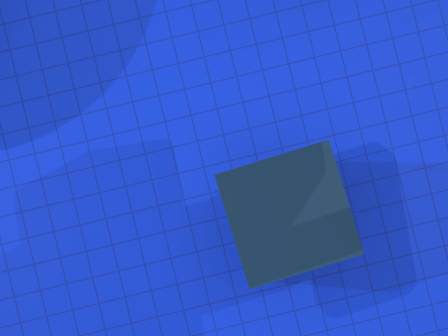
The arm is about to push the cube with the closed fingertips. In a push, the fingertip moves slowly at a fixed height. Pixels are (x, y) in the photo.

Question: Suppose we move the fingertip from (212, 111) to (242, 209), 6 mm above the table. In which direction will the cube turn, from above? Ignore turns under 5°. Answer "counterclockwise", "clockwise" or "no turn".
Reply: counterclockwise
